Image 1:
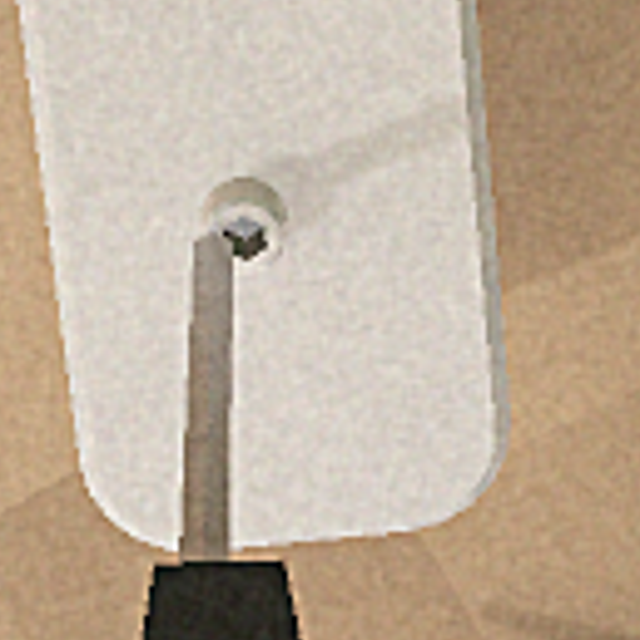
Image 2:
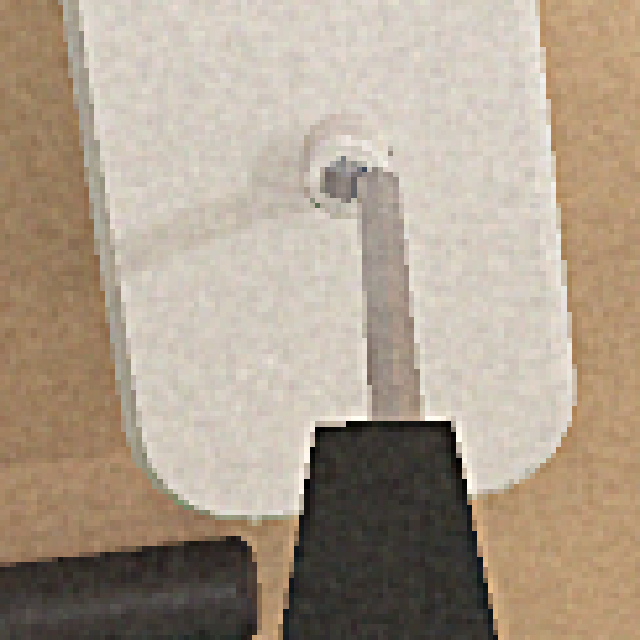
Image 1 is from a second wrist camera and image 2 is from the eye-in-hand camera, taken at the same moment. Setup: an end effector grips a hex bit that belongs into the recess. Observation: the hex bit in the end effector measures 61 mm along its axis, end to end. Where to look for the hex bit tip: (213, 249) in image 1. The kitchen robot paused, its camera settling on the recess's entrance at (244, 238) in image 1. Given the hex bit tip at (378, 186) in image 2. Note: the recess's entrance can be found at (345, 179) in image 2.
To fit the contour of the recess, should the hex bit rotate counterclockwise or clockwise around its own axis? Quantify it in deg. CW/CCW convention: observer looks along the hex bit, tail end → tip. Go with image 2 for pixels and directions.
Hard to tell from this view: somewhere between 0.0° and 28.0° counterclockwise. A closer look or another angle would help.
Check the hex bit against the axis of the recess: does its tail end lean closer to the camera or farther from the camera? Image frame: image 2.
Closer
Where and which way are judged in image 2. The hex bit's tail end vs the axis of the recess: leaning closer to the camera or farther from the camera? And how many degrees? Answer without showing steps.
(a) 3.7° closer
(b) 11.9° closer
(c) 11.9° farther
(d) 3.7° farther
a
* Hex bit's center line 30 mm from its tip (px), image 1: (205, 519)
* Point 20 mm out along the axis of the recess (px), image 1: (252, 382)
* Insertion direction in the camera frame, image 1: [-0.02, -0.22, 0.98]
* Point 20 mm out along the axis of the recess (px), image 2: (343, 344)
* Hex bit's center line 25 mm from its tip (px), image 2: (393, 376)
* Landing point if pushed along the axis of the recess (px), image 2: (377, 176)
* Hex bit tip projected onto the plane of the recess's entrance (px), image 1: (213, 241)
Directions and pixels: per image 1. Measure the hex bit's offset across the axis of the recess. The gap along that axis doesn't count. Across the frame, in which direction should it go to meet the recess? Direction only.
right
